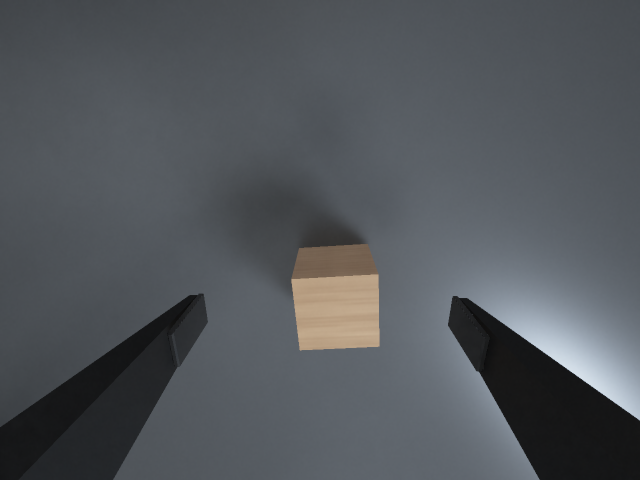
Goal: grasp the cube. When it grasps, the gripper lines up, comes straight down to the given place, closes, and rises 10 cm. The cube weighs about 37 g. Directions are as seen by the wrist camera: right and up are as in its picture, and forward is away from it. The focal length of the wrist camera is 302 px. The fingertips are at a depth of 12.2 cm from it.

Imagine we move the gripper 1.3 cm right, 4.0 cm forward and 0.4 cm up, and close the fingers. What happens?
It's held firmly, and lifts cleanly.

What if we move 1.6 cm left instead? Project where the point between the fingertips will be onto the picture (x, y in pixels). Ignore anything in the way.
[286, 309]

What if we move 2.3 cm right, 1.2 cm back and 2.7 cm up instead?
[390, 242]

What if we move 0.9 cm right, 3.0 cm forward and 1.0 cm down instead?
[343, 314]

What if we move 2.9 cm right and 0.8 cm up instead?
[398, 290]

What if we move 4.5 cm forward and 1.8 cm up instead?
[324, 258]

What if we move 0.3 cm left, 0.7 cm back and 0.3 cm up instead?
[319, 304]

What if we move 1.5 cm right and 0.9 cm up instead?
[363, 286]
